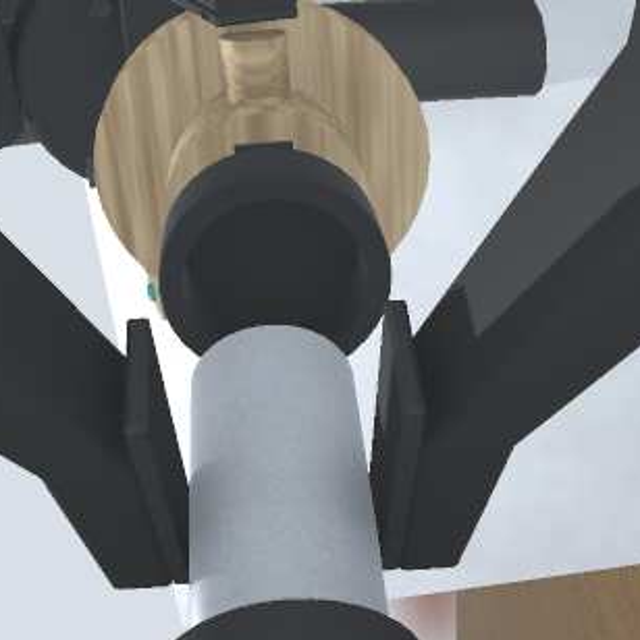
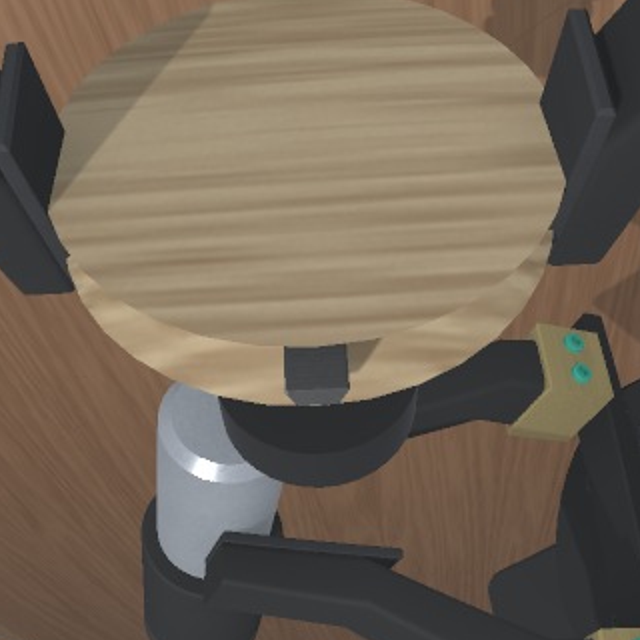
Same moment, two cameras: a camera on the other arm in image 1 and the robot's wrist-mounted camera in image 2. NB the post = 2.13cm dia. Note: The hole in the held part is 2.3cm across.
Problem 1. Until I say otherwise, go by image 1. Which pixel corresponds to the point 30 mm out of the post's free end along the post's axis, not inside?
(262, 248)

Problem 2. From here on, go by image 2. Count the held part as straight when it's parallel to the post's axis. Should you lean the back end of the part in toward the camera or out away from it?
away

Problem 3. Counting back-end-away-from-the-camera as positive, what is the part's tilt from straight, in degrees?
-2 degrees

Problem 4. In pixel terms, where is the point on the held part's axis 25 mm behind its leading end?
(312, 299)

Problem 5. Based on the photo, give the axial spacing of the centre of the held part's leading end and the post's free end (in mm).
2.7

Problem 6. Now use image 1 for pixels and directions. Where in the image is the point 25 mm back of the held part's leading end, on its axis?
(267, 208)

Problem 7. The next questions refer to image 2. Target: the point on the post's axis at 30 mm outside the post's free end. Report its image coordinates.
(244, 289)

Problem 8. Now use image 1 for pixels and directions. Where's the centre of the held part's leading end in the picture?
(275, 283)

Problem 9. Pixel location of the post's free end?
(271, 377)

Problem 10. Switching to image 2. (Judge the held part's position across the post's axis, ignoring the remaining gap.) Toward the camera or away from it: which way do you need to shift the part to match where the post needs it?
Toward

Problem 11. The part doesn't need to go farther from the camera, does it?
No, it doesn't.

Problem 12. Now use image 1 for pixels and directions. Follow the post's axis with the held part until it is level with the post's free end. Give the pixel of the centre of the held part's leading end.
(276, 296)

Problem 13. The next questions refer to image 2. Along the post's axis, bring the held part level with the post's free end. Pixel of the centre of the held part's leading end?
(315, 411)

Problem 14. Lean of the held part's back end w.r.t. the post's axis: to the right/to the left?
left

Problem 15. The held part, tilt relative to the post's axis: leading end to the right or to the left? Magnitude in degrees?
10° right

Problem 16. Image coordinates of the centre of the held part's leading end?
(318, 401)

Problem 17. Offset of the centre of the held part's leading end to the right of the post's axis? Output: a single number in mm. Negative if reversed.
12.9

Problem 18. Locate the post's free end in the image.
(228, 414)

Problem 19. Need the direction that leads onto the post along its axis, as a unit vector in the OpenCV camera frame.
[-0.10, 0.65, 0.75]

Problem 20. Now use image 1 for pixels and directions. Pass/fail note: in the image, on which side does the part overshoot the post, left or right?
Right

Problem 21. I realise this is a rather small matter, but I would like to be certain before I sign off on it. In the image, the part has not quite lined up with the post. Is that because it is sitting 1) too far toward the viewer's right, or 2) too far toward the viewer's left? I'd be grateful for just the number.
1
